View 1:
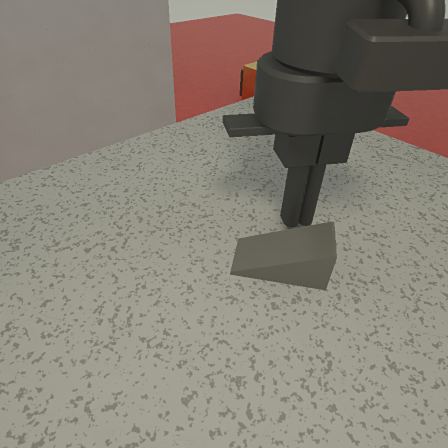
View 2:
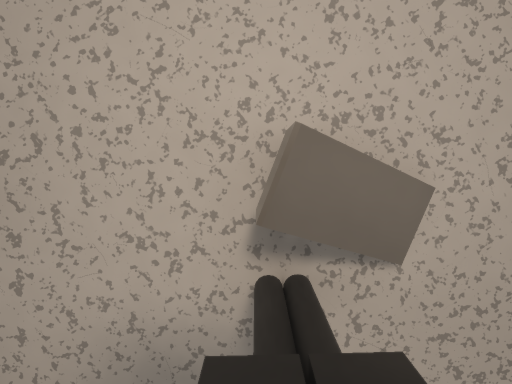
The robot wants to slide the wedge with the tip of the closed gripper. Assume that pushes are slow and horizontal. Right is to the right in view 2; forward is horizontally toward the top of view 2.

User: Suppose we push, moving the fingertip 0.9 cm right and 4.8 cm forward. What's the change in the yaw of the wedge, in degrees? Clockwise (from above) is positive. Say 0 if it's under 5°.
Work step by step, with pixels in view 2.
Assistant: The push goes from [282, 296] to [305, 185].
In view 2, it goes mostly up.
The center of mass is at [329, 193].
The push's line passes left of the center of mass.
Pushing up, left of the center of mass, turns it clockwise.
Answer: 19
